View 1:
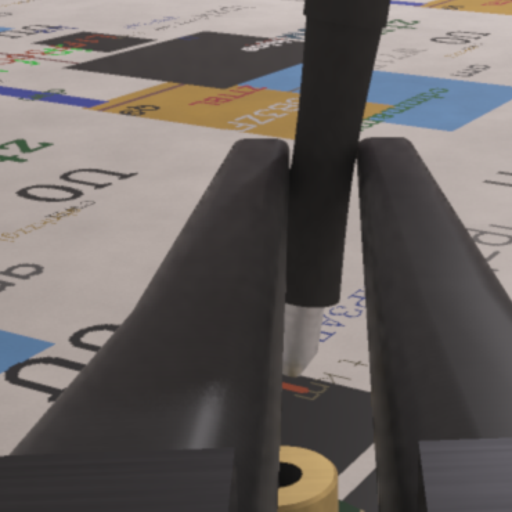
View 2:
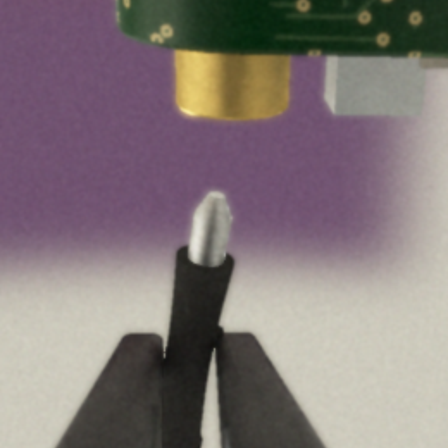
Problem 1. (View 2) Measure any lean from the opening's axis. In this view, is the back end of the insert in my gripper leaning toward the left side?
Yes
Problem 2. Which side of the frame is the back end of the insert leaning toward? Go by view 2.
Left
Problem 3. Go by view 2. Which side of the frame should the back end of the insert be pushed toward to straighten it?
Right
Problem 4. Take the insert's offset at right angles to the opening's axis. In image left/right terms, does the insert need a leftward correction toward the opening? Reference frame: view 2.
No
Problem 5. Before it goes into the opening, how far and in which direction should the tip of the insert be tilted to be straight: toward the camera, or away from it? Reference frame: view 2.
4° away from the camera
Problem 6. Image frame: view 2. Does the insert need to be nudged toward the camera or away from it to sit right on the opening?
Toward it
